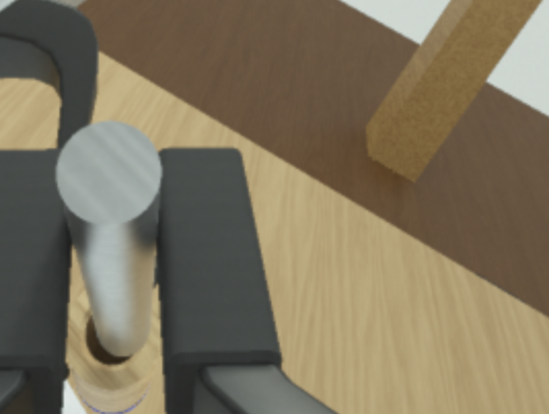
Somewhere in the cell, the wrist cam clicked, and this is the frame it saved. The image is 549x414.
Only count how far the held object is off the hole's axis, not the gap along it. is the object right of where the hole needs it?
yes
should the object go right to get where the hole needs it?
no
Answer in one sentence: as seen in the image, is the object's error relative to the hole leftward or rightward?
Its error is rightward.
